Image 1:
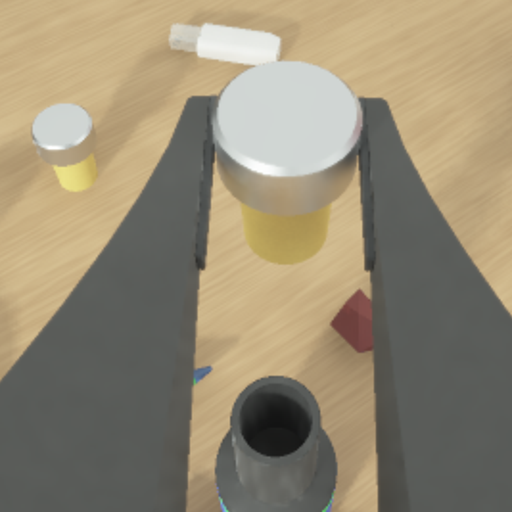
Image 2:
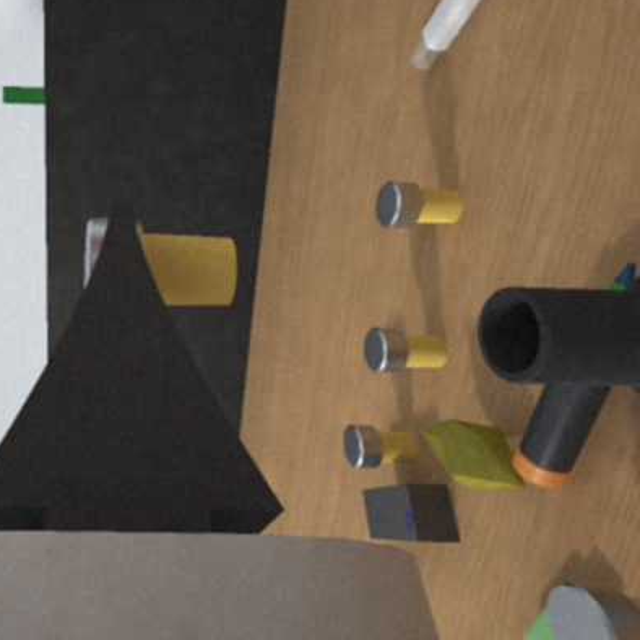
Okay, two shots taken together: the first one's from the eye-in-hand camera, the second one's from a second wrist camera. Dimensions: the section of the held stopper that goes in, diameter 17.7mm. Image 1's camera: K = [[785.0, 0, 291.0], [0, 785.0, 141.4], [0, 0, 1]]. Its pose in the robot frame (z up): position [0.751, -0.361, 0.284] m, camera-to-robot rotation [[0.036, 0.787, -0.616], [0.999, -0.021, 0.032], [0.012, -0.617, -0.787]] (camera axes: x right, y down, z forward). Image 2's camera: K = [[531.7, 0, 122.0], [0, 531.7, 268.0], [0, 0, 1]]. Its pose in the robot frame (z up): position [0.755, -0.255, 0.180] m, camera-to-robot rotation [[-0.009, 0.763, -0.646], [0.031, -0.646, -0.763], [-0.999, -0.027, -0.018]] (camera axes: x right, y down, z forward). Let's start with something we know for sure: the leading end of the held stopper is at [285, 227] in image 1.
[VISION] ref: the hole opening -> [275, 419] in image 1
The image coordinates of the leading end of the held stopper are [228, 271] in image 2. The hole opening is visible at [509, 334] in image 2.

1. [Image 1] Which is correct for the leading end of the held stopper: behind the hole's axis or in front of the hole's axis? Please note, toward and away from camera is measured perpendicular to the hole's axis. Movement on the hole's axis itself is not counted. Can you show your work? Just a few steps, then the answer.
Image 1: leading end at [285, 227], hole at [275, 419]
Image 2: leading end at [228, 271], hole at [509, 334]
Let g be the gap along the axis, d the offset away from image 1's camera, and s the offset to the right in image 1
s ≈ 2.1 mm
In image 1 it looks 35.9 mm out along the axis: 0.32 g + 0.95 d - 0.02 s = 35.9
In image 2 it looks 57.0 mm out along the axis: 0.8 g + 0.32 d - 0.51 s = 57.0
Solving: g = 66.4 mm, d = 15.5 mm
Final answer: behind
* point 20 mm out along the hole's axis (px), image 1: [275, 390]
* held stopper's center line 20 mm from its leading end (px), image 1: [286, 168]
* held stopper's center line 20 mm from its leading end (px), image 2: [150, 269]
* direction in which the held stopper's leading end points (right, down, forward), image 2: [1.00, 0.03, 0.02]
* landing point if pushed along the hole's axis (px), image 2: [487, 278]
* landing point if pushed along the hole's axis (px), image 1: [284, 360]

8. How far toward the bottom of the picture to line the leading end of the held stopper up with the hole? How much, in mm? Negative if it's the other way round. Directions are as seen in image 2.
13.8

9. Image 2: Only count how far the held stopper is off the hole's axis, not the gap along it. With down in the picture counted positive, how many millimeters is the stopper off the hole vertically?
-13.8 mm
